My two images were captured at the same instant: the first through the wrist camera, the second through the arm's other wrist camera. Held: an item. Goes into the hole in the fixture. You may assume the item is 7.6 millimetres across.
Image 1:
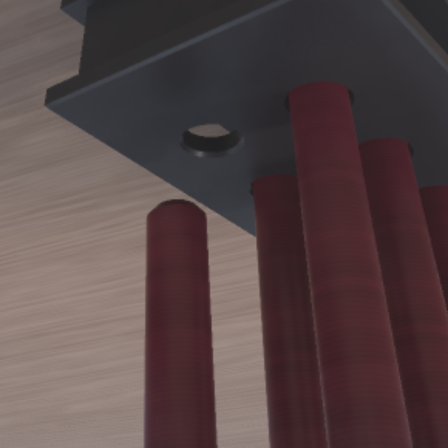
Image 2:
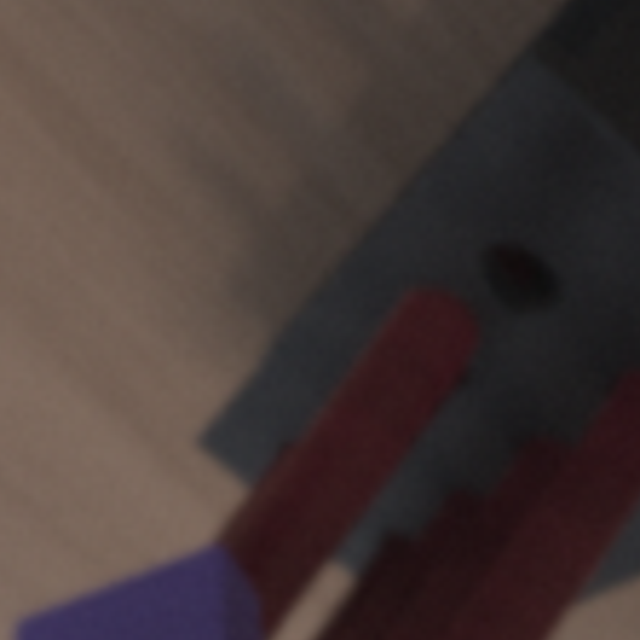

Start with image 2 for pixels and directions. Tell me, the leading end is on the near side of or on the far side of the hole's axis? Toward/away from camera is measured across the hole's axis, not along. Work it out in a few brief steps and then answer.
Image 2: leading end at (447, 311), hole at (516, 283)
Image 1: leading end at (176, 208), hole at (211, 141)
Let g be the gap along the axis, d the offset away from image 2's camera, and s the offset to the right in image 2
s ≈ -3.4 mm
In image 2 it looks 5.1 mm out along the axis: 0.79 g + 0.62 d + 0.01 s = 5.1
In image 1 it looks -4.7 mm across the axis (right is positive): 0.68 d + 0.73 s = -4.7
Solving: g = 9.1 mm, d = -3.3 mm
Final answer: Near side
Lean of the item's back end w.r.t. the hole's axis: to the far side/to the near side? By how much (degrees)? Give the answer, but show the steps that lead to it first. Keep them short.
If it were straight, the item would be seen about 54° from end-on
It's seen about 55° from end-on
Its back end leans 55 - 54 = 1° to the far side, so its leading end points to the near side
Final answer: 1° to the far side
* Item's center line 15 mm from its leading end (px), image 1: (178, 344)
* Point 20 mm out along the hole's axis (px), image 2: (399, 443)
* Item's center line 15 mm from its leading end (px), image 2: (355, 441)
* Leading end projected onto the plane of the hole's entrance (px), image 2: (500, 240)
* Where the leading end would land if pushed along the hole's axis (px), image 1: (177, 141)
